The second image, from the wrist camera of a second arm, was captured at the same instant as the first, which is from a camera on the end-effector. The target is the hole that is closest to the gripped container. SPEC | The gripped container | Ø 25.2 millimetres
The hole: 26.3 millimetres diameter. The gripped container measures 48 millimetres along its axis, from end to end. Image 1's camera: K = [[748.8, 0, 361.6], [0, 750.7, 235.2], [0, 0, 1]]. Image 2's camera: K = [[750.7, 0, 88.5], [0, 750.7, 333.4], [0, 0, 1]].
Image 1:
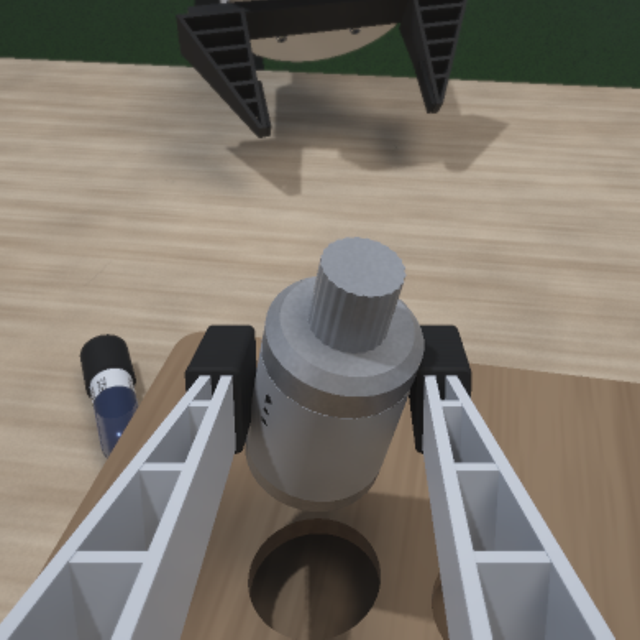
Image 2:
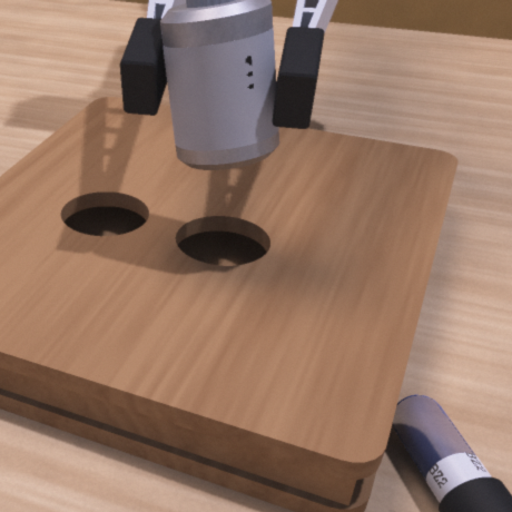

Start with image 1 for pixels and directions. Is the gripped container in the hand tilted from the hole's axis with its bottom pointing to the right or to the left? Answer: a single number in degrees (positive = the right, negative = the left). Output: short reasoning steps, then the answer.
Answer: Bottom at [312, 454]
30 mm back along its center line: [341, 347]
If it were straight, that would be at [305, 327]
The difference has a component of 33.9 px to the right
At about 6.2 px/mm, that's 33.9 / 6.2 = 5.5 mm
Its back end leans asin(5.5 / 30) = 11° that way, so its bottom points to the left
Answer: -11
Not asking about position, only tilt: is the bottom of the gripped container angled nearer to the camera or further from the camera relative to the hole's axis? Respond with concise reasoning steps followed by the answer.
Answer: If it were straight, the gripped container would be seen about 42° from end-on
It's seen about 34° from end-on
Its back end leans 42 - 34 = 8° nearer to the camera, so its bottom points further from the camera
Answer: Further
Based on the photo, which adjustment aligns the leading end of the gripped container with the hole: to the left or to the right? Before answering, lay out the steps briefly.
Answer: Bottom at [312, 454], hole at [314, 575]
Gap along the axis ≈ 27.9 mm
Pushed straight in, it lands at [317, 548]
Its miss has a component of 4.2 px to the right
Scale that way ≈ 4.99 px/mm
Offset = 4.2 / 4.99 = 0.8 mm
Answer: Left
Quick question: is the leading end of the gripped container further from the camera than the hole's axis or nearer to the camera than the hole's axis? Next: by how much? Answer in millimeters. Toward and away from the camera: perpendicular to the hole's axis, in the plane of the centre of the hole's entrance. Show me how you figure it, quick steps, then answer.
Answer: Image 1: bottom at [312, 454], hole at [314, 575]
Image 2: bottom at [228, 156], hole at [222, 239]
Let g be the gap along the axis, d the offset away from image 1's camera, and s the offset to the right in image 1
s ≈ 0.8 mm
In image 1 it looks 20.4 mm out along the axis: 0.55 g + 0.83 d = 20.4
In image 2 it looks 20.6 mm out along the axis: 0.85 g - 0.52 d - 0.01 s = 20.6
Solving: g = 28.0 mm, d = 6.1 mm
Answer: Further, 6.1 mm
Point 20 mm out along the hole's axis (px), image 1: [310, 509]
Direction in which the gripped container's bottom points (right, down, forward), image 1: [-0.20, 0.75, 0.63]
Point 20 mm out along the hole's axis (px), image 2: [229, 174]
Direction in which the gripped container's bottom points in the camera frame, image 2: [0.17, 0.87, 0.47]
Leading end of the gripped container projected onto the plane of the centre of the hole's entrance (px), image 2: [218, 250]
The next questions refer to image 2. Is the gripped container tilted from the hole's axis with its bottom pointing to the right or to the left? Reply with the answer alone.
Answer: Right
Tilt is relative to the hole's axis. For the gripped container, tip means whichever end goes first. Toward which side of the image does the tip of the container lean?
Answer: Right
